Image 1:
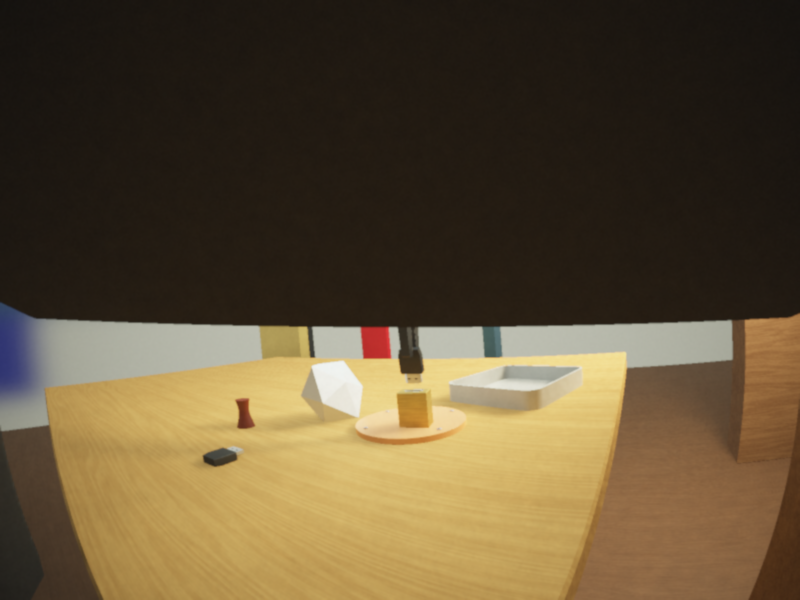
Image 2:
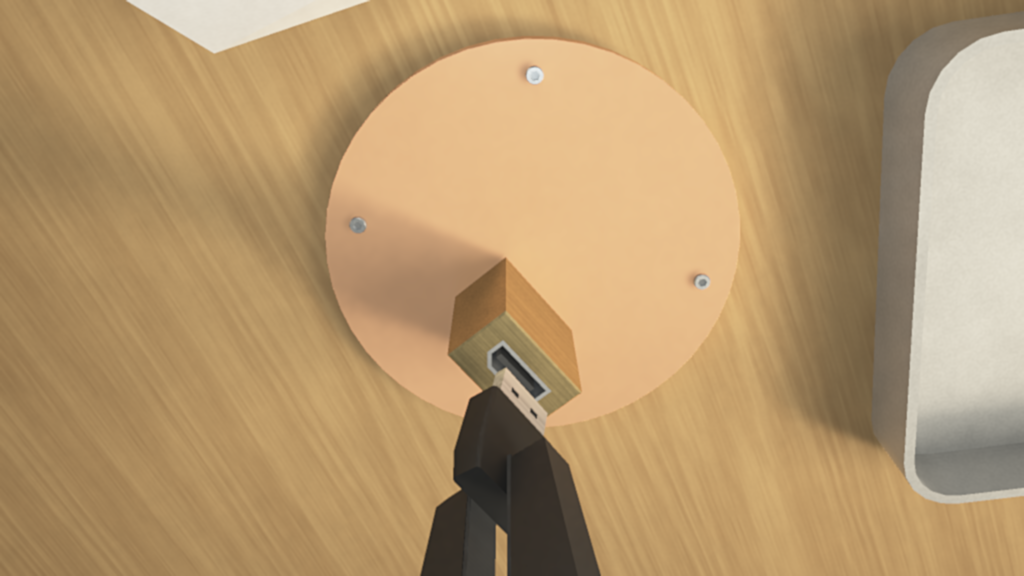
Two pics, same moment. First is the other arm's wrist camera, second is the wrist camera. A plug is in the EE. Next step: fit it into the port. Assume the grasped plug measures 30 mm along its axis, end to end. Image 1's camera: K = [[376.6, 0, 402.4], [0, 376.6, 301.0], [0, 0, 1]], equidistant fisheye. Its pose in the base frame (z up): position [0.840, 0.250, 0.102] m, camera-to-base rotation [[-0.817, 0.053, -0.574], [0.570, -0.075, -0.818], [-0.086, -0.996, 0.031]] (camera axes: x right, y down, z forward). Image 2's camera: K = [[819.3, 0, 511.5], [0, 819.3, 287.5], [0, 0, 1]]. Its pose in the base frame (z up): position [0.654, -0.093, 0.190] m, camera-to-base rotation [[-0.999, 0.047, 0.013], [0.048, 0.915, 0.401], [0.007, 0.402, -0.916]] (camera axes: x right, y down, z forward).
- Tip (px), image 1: (414, 382)
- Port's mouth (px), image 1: (413, 390)
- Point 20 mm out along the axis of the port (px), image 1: (411, 367)
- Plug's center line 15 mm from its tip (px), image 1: (411, 365)
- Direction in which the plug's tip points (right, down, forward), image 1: [0.14, 0.98, 0.17]
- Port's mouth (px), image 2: (515, 374)
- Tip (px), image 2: (518, 394)
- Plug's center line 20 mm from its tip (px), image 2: (503, 461)
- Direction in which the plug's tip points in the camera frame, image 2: [0.15, -0.52, 0.84]
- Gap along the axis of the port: 7.1 mm
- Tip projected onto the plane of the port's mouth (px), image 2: (518, 377)
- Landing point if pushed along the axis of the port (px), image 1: (414, 390)

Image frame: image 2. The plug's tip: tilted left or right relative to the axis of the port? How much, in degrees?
9° right

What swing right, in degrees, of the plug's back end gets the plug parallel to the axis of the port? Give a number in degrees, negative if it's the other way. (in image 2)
9

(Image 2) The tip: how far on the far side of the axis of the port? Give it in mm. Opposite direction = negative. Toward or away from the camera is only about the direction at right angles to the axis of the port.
0.6

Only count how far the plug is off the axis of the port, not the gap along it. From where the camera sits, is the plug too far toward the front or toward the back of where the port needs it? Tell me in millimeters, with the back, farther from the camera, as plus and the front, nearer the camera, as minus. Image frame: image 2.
+0.6 mm

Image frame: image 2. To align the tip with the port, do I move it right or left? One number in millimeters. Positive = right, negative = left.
-0.6

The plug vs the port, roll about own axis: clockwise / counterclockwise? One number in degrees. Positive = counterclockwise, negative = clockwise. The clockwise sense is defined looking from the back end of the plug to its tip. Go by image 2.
-2

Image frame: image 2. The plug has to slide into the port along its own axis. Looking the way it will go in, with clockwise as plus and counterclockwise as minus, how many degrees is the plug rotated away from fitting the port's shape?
+2°

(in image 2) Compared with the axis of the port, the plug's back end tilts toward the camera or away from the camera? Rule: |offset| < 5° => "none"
Away

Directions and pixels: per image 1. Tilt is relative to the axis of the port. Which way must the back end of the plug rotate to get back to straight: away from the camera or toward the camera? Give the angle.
Away from the camera, 11°

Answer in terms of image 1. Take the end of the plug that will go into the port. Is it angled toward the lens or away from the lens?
Away from the lens

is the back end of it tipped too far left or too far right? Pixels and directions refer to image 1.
left

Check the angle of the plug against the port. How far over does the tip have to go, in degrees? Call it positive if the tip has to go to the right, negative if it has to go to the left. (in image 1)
-3°
